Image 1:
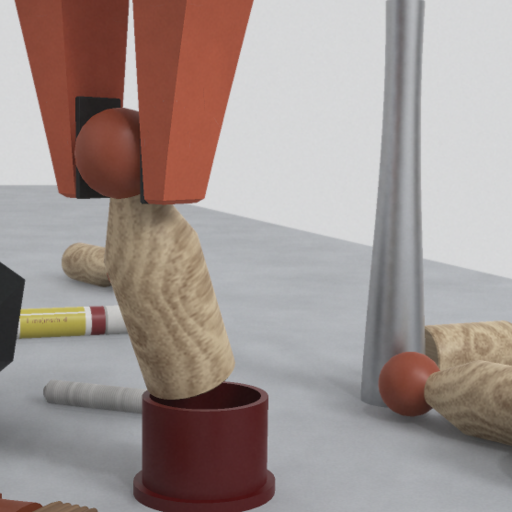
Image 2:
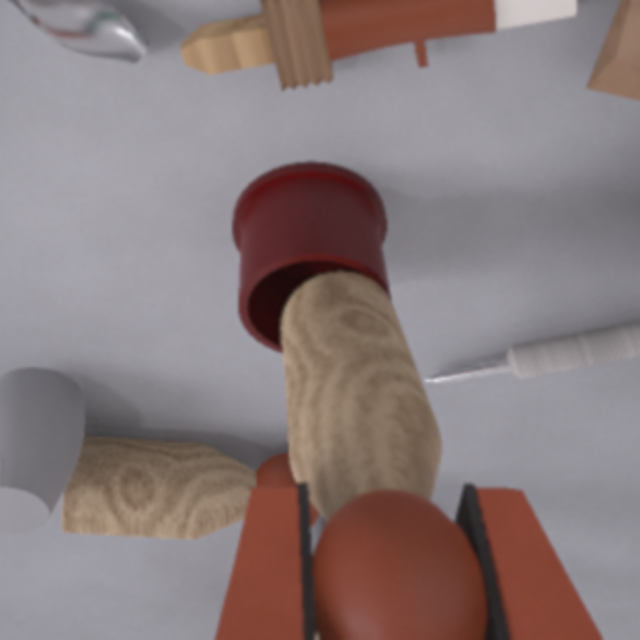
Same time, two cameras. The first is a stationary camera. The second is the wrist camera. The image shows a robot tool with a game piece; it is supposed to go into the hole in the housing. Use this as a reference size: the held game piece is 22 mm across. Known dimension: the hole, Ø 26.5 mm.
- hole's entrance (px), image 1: (205, 395)
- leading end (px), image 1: (191, 375)
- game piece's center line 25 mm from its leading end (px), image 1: (162, 283)
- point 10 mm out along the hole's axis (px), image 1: (205, 353)
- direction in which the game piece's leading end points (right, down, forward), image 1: [0.23, 0.88, 0.41]
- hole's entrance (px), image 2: (314, 308)
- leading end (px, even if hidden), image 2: (339, 326)
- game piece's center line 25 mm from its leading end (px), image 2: (357, 410)
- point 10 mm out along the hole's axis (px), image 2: (317, 353)
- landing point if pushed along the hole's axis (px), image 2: (337, 307)
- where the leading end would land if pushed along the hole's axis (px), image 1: (191, 392)
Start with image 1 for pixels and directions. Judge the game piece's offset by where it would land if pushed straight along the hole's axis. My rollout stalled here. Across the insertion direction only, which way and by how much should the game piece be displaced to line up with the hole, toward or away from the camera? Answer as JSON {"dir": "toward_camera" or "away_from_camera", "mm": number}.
{"dir": "toward_camera", "mm": 2.8}
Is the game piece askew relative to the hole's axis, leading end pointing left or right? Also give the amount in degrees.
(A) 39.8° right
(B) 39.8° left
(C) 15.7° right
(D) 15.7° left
C
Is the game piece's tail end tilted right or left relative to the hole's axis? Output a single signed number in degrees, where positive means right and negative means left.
-15.7
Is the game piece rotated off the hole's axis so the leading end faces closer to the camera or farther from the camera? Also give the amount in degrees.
16.9° farther
